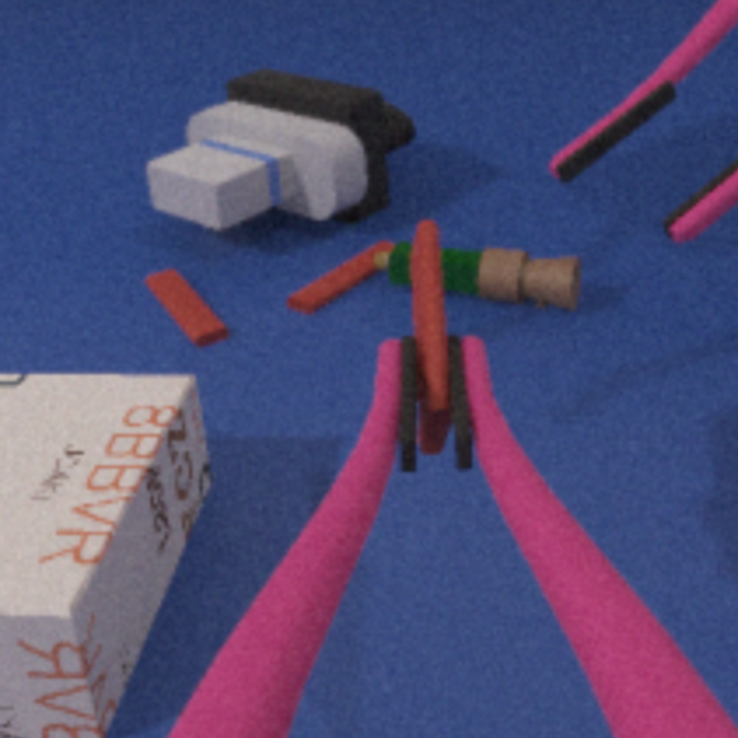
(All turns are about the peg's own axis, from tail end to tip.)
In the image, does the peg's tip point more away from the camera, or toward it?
away

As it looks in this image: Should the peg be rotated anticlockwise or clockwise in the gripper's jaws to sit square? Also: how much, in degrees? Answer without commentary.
anticlockwise, 13 degrees

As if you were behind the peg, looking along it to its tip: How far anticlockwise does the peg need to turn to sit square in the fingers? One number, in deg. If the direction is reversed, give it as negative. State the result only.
+13
